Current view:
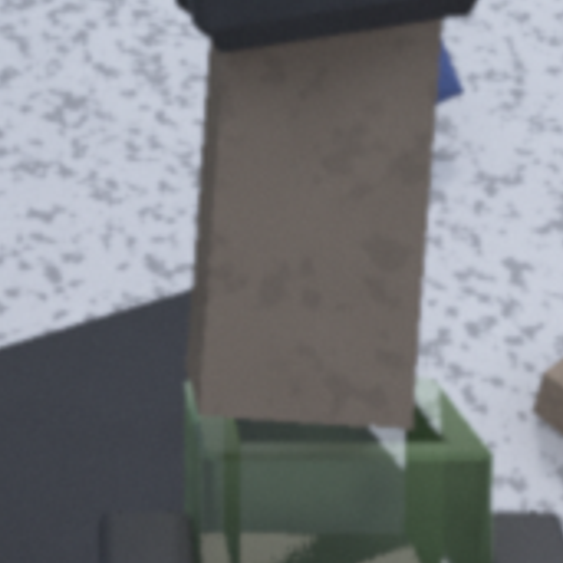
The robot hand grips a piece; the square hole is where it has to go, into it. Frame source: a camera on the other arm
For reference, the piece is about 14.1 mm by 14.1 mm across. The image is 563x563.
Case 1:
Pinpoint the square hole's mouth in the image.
[328, 411]
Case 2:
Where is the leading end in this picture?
[292, 397]
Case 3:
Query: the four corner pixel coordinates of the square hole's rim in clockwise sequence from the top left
[224, 385], [406, 385], [445, 441], [240, 441]
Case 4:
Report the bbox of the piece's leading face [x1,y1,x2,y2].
[186, 369, 412, 429]
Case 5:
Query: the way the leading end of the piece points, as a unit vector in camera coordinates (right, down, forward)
[-0.07, 1.00, 0.03]
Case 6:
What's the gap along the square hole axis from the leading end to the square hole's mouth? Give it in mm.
3.1 mm
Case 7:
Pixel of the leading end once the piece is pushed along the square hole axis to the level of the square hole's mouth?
[291, 441]
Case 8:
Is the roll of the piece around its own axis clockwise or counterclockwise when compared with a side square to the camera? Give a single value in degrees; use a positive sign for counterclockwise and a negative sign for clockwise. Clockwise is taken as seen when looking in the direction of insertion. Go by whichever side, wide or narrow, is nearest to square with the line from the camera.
+8
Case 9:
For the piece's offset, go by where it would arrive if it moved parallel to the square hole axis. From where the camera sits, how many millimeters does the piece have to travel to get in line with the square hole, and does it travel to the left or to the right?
2.6 mm, to the right
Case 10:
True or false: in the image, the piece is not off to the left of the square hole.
False
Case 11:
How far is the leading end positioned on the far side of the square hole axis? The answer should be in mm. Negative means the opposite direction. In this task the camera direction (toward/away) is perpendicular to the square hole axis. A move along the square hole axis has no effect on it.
-7.7
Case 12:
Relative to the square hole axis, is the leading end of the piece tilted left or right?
Left
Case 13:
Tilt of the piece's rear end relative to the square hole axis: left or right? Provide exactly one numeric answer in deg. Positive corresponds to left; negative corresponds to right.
-3
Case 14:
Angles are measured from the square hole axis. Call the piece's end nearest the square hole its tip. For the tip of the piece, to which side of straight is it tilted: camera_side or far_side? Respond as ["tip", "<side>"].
["tip", "camera_side"]
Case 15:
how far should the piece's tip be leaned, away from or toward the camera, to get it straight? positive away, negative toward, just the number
+3°
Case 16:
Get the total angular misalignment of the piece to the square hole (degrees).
5°
